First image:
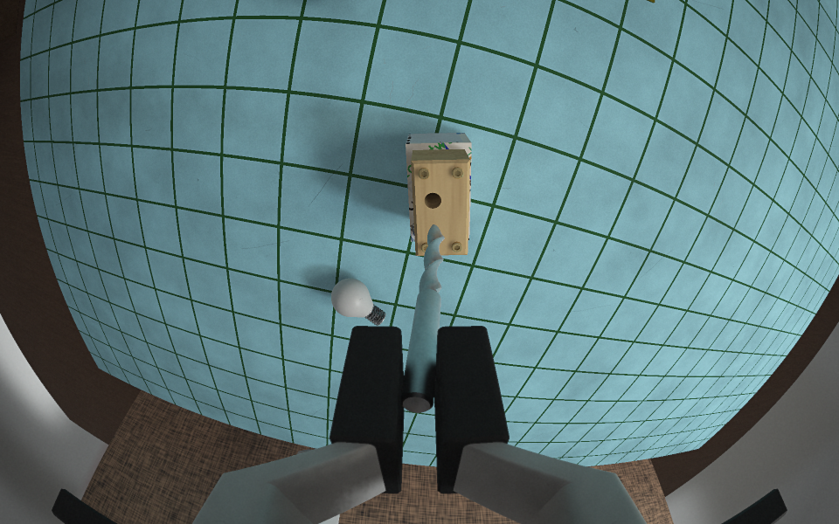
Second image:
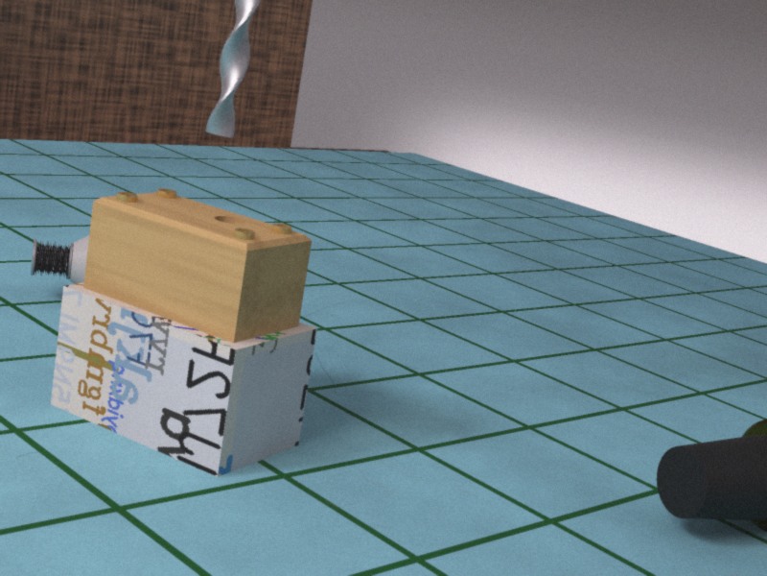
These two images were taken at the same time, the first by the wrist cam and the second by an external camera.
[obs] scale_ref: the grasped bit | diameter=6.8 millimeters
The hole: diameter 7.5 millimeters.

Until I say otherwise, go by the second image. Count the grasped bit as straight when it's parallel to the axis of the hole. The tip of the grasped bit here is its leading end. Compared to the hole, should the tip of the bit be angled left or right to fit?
Right.

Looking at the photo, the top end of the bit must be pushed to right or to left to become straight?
left

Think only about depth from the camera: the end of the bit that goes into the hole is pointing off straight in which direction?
Toward the camera

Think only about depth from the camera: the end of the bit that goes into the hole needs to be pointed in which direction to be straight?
Away from the camera

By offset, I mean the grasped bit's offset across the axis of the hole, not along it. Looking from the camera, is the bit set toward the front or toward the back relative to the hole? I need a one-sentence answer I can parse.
It is set toward the back.

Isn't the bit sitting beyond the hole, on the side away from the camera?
Yes

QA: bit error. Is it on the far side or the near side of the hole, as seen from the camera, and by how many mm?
Far side, 2.7 mm

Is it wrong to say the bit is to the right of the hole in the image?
Yes
